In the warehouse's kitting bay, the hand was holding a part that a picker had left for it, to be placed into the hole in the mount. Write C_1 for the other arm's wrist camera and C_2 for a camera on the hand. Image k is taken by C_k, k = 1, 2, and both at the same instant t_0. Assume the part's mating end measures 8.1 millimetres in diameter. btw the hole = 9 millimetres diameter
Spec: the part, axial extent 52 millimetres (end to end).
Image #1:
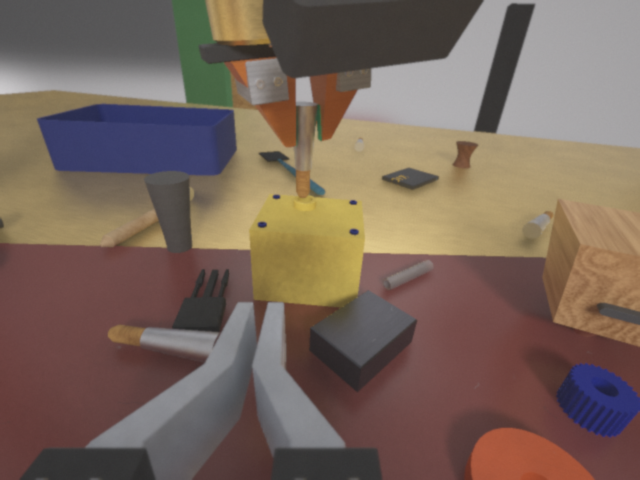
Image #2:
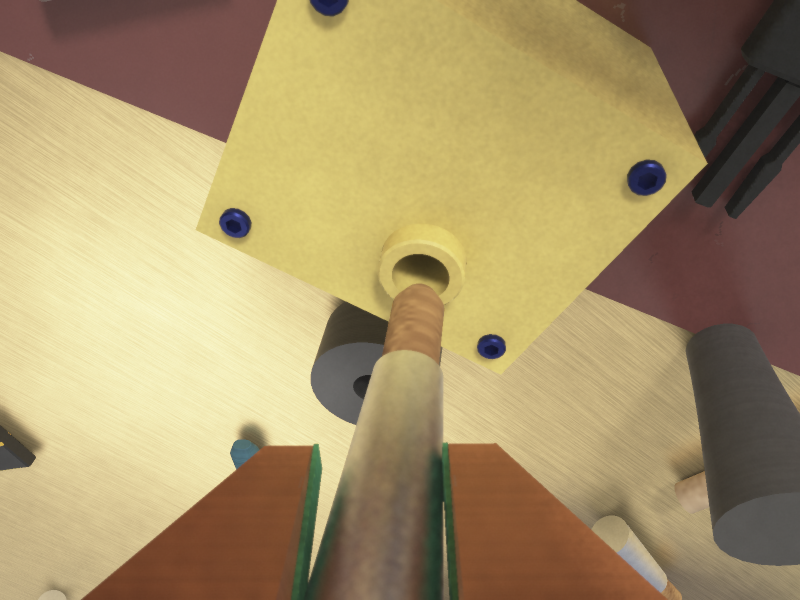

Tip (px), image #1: [302, 196]
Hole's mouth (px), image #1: [305, 199]
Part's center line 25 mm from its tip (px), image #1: [303, 155]
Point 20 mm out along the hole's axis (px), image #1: [305, 165]
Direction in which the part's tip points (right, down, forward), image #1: [-0.04, 0.86, 0.51]
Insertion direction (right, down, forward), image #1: [-0.05, 0.87, 0.49]
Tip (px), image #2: [420, 296]
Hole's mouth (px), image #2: [420, 277]
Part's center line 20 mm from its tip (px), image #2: [406, 389]
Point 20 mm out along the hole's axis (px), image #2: [403, 371]
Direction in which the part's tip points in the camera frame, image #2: [0.12, -0.63, 0.77]
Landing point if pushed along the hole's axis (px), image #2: [420, 295]
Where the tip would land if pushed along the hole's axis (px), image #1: [302, 196]
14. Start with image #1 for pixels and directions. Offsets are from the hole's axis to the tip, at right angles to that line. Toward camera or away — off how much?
3.3 mm away from the camera.
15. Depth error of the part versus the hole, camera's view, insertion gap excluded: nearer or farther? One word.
farther
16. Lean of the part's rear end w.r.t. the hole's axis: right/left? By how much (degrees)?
1° left
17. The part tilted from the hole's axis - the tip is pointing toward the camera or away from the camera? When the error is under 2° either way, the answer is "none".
none
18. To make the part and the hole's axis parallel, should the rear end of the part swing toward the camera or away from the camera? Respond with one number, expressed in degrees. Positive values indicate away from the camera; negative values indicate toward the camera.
1
